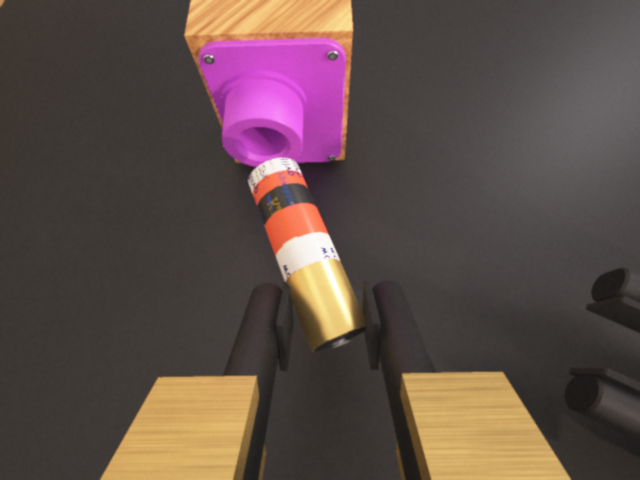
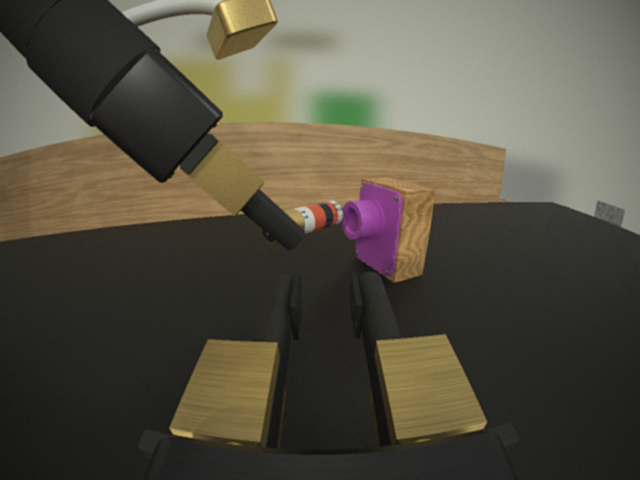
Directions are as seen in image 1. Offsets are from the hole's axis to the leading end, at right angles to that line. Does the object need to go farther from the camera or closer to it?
Farther from the camera, by 12.9 mm.
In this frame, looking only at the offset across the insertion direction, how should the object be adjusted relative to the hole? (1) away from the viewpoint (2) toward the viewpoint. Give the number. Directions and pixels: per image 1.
1
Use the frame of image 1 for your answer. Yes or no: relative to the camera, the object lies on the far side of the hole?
No
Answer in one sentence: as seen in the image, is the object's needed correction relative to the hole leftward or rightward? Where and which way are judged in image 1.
Its needed correction is leftward.
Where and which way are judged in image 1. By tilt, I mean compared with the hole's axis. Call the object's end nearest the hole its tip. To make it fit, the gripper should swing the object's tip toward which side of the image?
Right
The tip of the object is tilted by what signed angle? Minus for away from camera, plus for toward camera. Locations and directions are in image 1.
-4°
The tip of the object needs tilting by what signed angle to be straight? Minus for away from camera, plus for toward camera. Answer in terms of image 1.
+4°
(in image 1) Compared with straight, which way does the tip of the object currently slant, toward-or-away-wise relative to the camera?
Away from the camera
